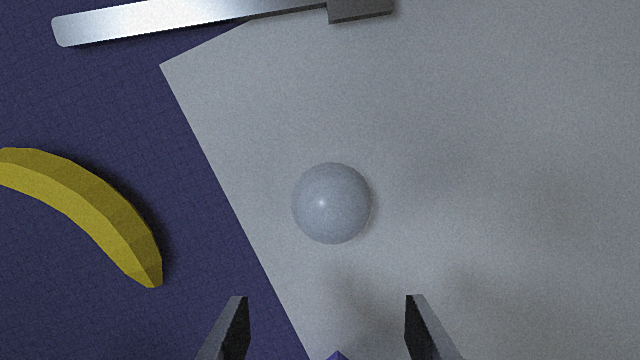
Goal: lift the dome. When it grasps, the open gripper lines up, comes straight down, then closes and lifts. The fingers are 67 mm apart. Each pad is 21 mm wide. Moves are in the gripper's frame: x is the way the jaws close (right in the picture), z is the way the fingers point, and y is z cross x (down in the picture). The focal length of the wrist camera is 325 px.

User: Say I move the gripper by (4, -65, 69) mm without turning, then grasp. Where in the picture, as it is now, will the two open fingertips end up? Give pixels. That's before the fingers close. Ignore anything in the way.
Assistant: (274, 149) and (387, 147)

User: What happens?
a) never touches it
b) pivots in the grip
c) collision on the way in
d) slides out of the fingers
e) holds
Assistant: a
